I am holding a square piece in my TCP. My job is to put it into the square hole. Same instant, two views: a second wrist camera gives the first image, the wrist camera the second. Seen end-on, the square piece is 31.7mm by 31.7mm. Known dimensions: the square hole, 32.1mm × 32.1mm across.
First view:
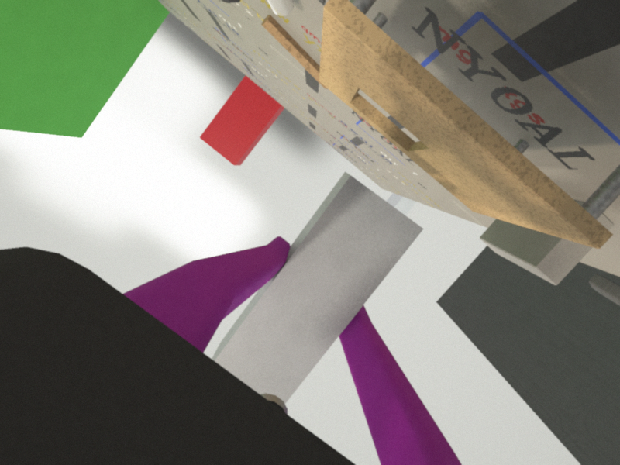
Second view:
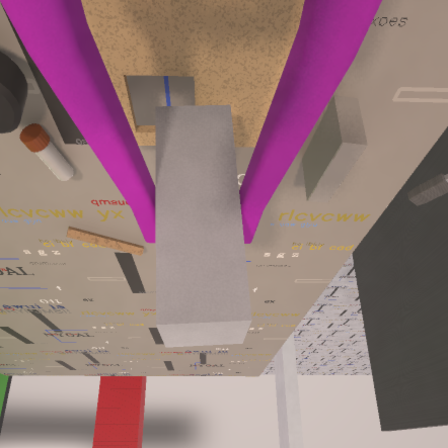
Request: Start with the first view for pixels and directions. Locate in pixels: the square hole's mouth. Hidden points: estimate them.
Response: (385, 123)
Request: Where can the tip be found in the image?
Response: (380, 197)
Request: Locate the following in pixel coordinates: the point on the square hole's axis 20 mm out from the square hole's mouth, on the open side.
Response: (352, 164)
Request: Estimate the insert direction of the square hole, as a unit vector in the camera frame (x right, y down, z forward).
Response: [0.63, -0.77, -0.13]
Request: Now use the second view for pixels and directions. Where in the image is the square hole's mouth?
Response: (162, 106)
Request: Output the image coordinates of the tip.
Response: (194, 135)
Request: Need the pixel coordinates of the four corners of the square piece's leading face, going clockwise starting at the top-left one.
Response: (155, 106), (230, 104), (226, 158), (163, 160)
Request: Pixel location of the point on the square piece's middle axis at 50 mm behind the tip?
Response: (198, 228)
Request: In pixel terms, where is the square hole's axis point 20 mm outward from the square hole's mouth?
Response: (160, 136)
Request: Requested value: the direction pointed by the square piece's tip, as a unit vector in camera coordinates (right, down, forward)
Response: [-0.06, -0.94, 0.35]
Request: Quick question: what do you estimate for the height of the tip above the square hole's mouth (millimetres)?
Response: 23 mm
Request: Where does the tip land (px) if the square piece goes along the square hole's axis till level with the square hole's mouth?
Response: (195, 99)
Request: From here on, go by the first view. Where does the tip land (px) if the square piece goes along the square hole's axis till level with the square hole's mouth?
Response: (420, 150)
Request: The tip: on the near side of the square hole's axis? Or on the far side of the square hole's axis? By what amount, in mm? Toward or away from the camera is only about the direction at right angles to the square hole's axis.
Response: near side, 2 mm
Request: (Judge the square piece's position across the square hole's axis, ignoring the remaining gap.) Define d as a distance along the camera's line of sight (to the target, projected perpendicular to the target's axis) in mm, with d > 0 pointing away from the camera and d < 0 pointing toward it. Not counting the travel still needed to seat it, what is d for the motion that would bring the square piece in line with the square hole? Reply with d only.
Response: 2
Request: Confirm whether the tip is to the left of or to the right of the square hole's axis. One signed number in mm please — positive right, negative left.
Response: 17
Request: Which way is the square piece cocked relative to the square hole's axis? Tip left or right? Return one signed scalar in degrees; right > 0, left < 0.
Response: -3
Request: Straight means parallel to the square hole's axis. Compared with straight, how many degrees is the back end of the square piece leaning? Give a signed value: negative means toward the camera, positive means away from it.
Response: +2°
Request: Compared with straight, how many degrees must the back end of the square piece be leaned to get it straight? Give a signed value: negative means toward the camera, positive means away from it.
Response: -2°
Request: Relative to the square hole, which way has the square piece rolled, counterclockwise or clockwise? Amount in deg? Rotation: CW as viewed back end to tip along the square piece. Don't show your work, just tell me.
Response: 0°
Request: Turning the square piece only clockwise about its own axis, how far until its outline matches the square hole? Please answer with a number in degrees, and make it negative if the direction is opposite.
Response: 0
